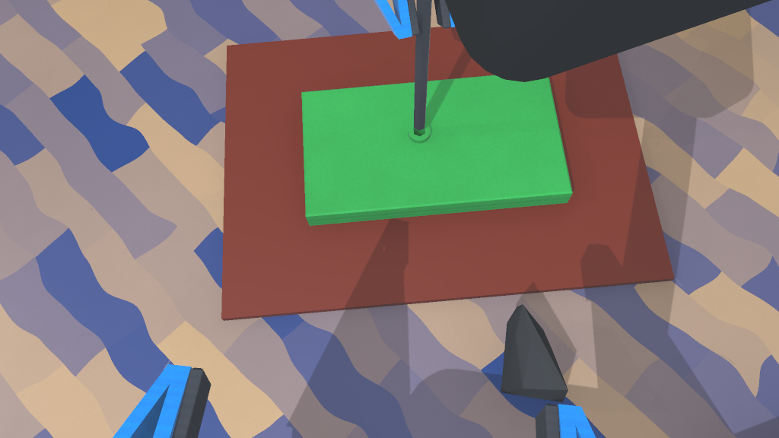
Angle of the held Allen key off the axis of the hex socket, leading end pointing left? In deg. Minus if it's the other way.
1

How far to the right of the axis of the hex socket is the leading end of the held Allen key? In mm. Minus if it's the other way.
0.0

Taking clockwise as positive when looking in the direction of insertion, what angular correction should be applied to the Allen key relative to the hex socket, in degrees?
-12°

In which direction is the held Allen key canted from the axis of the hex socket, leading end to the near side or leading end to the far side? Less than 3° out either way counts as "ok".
ok

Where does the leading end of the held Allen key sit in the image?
(419, 125)

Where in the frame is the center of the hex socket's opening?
(419, 130)

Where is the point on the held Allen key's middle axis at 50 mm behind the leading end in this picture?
(422, 41)

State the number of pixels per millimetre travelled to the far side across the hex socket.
2.3

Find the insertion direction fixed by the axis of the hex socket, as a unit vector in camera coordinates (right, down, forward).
[0.03, 0.37, 0.93]

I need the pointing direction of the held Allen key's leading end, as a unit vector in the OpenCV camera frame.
[0.01, 0.37, 0.93]

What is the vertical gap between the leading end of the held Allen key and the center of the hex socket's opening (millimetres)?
4.0 mm

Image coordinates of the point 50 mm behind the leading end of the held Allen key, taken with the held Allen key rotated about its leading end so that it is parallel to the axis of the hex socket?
(419, 41)

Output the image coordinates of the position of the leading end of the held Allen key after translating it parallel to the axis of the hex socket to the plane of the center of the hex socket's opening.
(419, 130)
